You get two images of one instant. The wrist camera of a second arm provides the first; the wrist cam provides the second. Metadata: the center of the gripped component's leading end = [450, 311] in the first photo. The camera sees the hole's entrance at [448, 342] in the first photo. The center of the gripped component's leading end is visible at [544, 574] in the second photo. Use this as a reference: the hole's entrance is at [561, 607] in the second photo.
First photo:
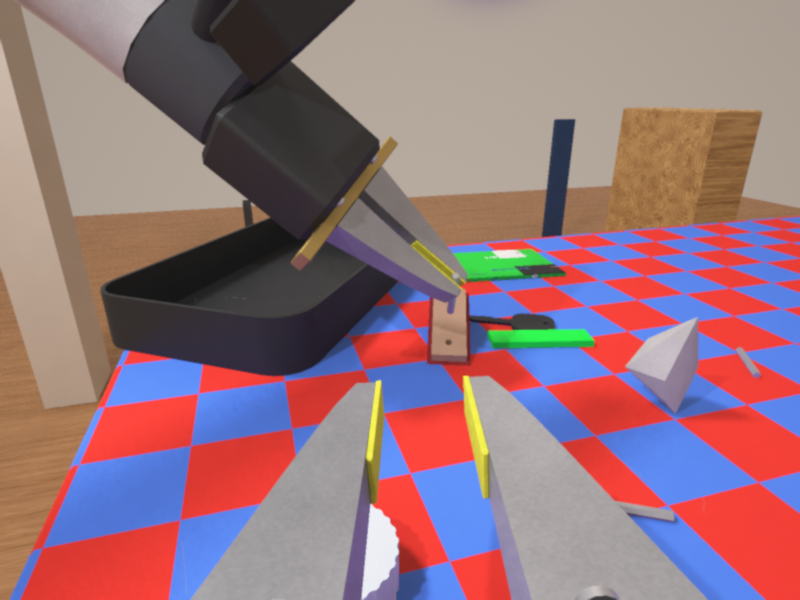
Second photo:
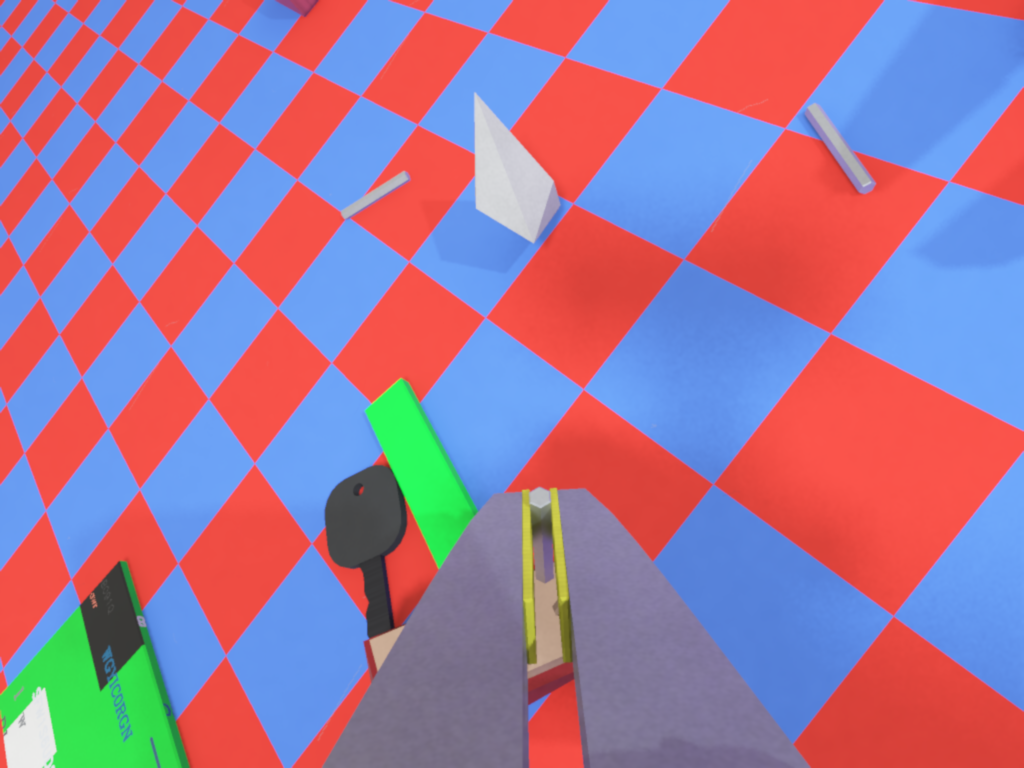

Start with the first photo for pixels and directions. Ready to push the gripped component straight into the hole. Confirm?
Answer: No. Tilt the gripped component's back end 3° to the left and 4° away from the viewer, pivoting on its tip. Twist it 19° anticlockwise, as seen from its back end. Shift the gripped component 2.4 mm toward the viewer. Then push it straight in.
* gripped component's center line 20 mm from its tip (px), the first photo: [453, 288]
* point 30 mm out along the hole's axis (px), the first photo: [450, 307]
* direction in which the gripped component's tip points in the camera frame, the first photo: [-0.02, 0.62, 0.78]
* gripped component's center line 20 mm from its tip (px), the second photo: [541, 526]
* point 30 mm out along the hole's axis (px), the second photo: [554, 559]
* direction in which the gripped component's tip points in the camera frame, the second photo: [0.07, 0.64, 0.77]
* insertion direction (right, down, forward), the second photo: [0.11, 0.57, 0.81]
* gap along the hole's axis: 24.1 mm
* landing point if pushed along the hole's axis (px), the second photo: [551, 611]
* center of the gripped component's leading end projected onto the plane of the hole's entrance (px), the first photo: [448, 338]
